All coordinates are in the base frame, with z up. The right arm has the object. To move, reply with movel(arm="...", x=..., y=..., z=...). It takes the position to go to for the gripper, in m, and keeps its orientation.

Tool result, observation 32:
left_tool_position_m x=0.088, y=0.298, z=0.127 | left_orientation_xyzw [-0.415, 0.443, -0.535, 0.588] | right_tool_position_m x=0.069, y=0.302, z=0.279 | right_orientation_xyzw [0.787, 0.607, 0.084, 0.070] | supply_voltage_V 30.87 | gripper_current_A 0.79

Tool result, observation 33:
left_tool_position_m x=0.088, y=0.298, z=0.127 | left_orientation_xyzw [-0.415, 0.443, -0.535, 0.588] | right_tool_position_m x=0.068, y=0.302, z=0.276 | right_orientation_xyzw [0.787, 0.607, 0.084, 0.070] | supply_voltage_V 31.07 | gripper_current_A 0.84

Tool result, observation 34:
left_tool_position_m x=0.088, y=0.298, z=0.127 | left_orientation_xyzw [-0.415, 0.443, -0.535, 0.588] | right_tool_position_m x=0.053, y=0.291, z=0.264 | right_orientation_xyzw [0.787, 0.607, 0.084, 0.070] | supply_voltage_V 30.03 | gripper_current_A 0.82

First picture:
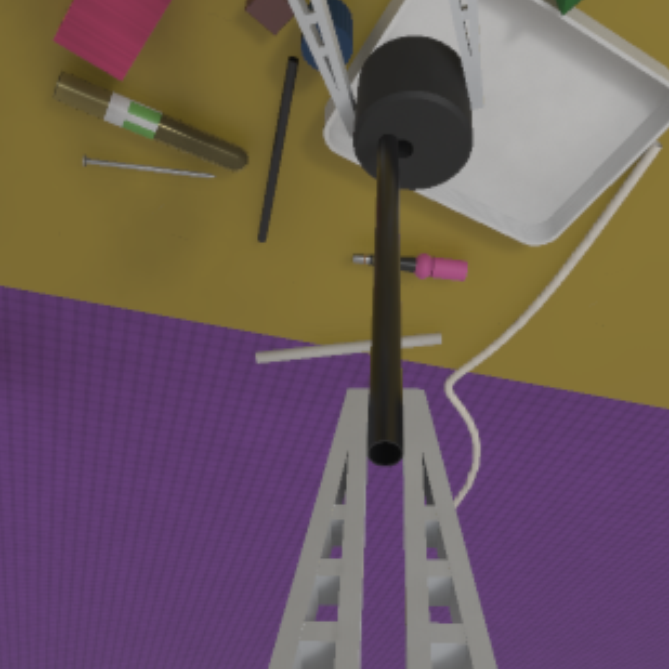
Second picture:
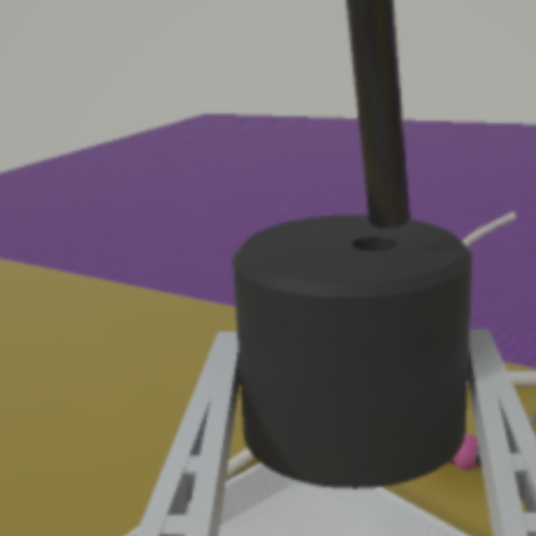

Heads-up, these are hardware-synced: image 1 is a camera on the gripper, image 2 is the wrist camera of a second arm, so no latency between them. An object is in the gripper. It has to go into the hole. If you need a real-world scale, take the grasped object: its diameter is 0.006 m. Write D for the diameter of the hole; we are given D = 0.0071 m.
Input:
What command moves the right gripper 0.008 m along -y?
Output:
movel(arm="right", x=0.053, y=0.283, z=0.264)
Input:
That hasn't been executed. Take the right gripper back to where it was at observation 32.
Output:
movel(arm="right", x=0.069, y=0.302, z=0.279)
